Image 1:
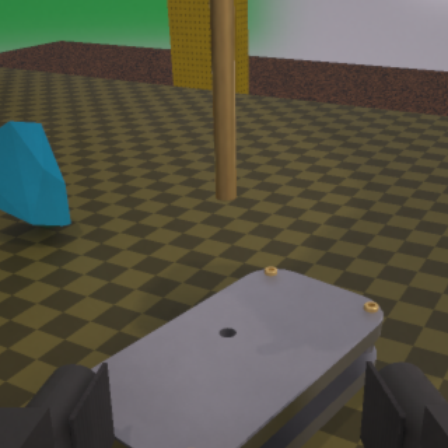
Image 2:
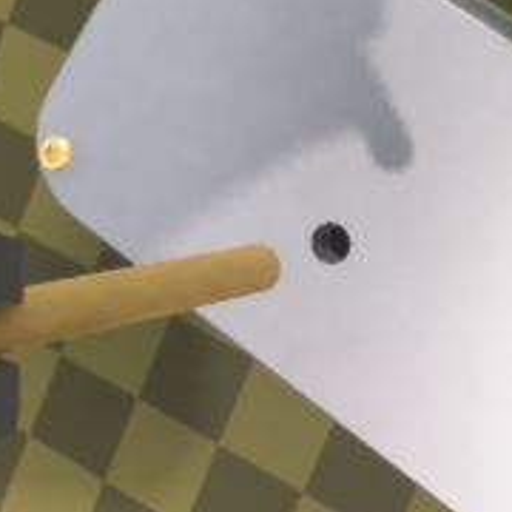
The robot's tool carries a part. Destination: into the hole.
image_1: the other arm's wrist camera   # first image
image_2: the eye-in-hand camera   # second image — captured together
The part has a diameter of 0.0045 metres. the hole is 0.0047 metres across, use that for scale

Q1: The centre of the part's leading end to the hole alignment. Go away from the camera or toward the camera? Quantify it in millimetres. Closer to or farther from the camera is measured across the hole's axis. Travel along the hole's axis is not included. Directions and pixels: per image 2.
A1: Away, 8.0 mm

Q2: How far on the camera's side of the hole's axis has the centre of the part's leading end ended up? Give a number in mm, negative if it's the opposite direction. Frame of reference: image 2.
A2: 8.0

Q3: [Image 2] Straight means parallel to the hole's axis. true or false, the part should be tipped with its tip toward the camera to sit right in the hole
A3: false

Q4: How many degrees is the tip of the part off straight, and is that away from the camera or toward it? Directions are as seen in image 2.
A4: 6°, toward the camera

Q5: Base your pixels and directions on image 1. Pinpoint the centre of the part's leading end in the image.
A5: (226, 198)

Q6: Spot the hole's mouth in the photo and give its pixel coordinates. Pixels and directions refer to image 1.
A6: (227, 332)

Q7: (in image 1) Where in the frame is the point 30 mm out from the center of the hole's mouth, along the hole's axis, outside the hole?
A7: (224, 226)

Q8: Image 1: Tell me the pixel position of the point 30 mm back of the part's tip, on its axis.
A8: (222, 35)

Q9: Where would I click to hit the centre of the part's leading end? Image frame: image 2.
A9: (260, 267)

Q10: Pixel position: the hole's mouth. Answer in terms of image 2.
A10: (330, 243)

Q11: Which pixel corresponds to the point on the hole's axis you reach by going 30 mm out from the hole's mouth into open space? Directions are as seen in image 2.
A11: (223, 270)

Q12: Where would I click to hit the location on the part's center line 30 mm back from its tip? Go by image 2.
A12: (75, 306)

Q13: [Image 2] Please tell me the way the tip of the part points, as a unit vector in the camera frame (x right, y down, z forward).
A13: [0.58, -0.06, 0.81]

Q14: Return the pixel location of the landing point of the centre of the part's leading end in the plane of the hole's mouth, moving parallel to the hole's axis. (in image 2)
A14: (398, 231)

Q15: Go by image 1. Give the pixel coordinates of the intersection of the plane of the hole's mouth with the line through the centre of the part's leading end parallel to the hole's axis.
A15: (230, 349)

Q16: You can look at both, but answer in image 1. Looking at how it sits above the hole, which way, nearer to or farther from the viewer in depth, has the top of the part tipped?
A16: Away from the viewer

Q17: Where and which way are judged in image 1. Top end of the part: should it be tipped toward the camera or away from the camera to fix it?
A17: toward

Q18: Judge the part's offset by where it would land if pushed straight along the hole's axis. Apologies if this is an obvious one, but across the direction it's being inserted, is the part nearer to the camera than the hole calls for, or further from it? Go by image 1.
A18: nearer

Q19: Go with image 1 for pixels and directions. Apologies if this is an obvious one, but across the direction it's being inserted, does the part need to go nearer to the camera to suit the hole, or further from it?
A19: further
